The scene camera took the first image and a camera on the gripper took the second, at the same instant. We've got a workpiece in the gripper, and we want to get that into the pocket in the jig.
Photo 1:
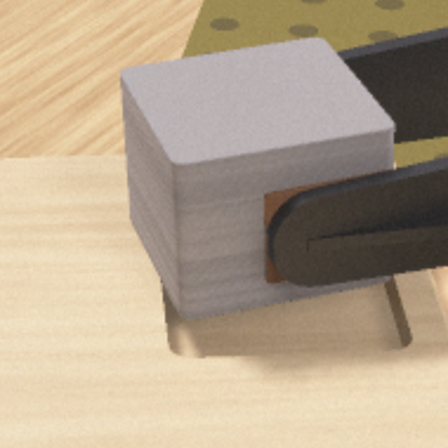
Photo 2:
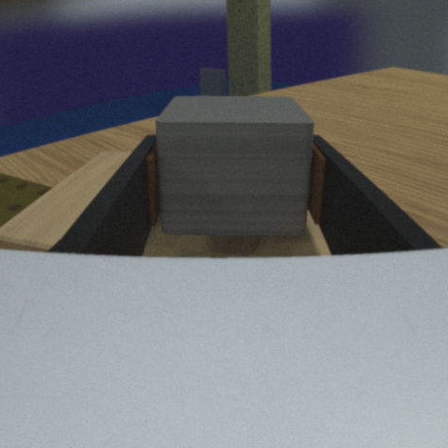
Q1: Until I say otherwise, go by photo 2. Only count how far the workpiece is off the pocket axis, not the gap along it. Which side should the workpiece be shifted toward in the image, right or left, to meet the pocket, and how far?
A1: Left, 14.6 mm
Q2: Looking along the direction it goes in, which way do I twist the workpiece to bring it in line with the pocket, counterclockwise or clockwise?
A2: Twist it 11.4° clockwise.
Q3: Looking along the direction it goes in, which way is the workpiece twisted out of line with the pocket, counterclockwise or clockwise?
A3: It's twisted 11.4° counterclockwise out of line.
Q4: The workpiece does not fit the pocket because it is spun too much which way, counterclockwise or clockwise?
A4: counterclockwise
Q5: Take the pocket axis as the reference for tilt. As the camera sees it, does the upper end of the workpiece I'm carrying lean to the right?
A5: Yes
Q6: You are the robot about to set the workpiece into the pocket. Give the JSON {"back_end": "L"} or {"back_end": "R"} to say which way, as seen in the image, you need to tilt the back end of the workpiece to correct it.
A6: {"back_end": "L"}
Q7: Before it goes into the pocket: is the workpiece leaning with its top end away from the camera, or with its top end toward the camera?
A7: away
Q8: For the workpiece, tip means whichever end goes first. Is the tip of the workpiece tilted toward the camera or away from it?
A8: toward
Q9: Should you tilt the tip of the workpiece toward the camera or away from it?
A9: away
